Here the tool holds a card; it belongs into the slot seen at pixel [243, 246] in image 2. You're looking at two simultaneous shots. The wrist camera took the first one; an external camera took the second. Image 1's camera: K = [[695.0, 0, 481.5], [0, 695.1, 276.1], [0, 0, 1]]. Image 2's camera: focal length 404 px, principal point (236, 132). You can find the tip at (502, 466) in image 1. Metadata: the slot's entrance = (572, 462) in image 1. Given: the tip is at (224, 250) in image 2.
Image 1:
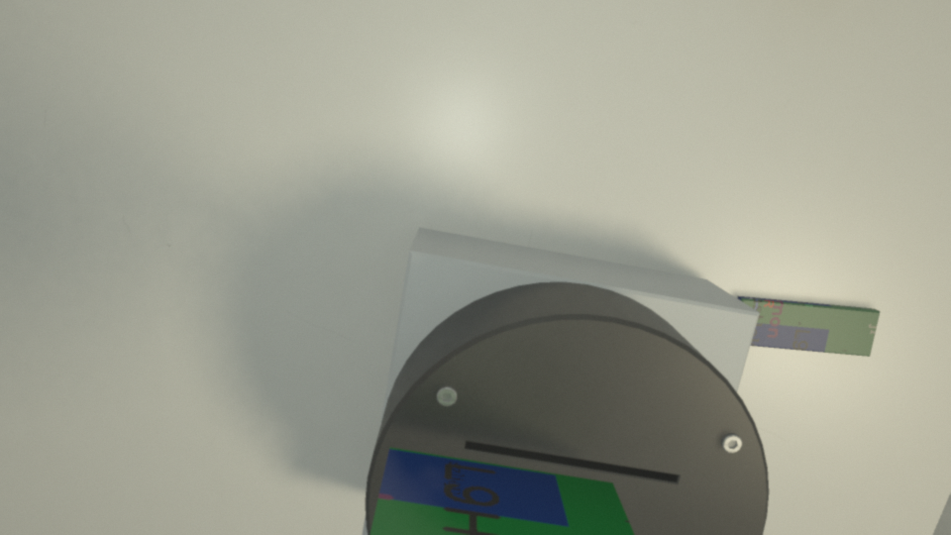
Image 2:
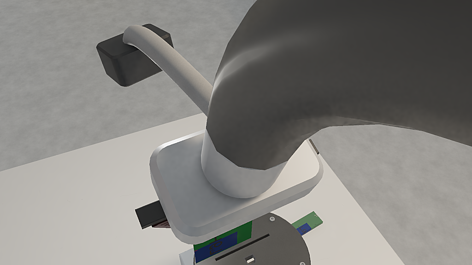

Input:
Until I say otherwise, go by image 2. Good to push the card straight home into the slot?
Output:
No. Shift the card 17 mm right and 8 mm away from the camera. Then guide it straight in.
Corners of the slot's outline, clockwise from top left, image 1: (467, 441), (677, 475), (675, 483), (465, 449)
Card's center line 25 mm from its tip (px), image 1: (509, 525)
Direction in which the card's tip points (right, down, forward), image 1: [-0.03, -0.21, 0.98]
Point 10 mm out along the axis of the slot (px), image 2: (243, 241)
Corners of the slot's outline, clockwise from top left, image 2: (215, 258), (268, 233), (269, 235), (216, 260)
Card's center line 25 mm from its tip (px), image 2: (223, 235)
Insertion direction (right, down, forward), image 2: [-0.01, 0.69, 0.72]
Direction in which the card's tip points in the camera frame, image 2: [-0.01, 0.69, 0.72]
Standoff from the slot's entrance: 9 mm
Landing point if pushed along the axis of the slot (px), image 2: (224, 255)
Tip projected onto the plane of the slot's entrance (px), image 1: (500, 448)
